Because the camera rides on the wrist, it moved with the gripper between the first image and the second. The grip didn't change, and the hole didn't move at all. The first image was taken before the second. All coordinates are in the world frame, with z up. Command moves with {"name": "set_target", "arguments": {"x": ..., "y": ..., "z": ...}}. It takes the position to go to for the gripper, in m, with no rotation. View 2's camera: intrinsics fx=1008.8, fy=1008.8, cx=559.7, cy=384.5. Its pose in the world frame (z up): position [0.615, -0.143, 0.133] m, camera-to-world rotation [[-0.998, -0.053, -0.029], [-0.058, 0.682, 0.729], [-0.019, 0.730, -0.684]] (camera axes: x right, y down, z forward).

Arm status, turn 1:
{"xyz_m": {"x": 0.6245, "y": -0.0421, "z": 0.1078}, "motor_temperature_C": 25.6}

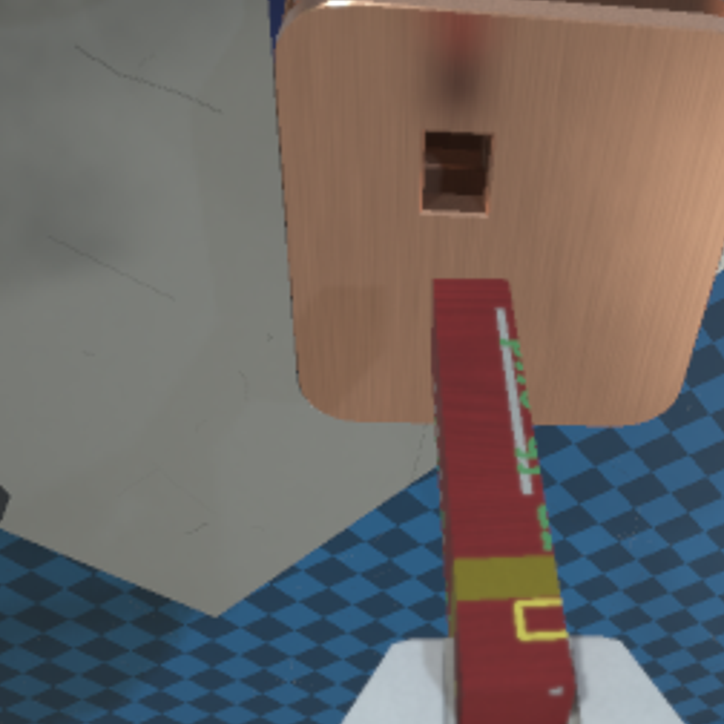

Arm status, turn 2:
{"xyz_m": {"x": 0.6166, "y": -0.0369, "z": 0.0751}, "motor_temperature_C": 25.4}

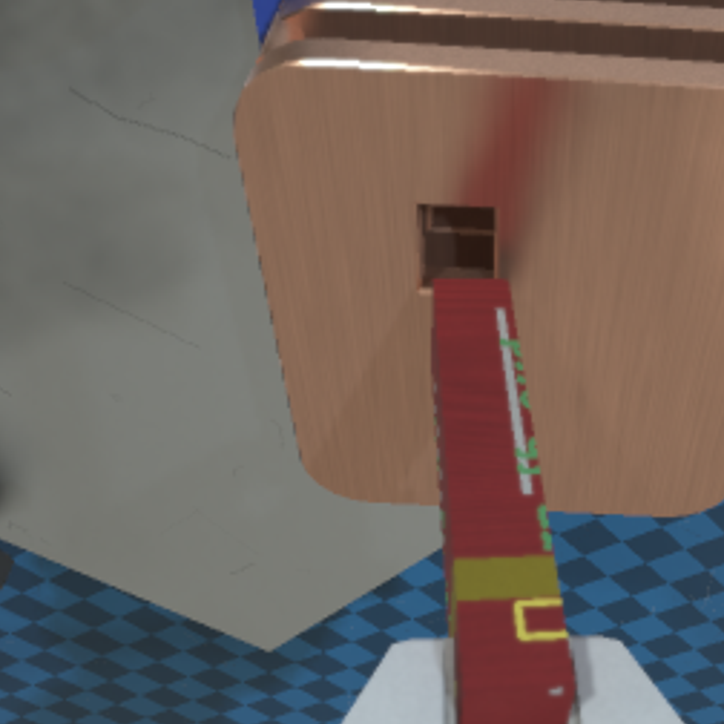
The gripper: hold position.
{"name": "set_target", "arguments": {"x": 0.6166, "y": -0.0369, "z": 0.0751}}
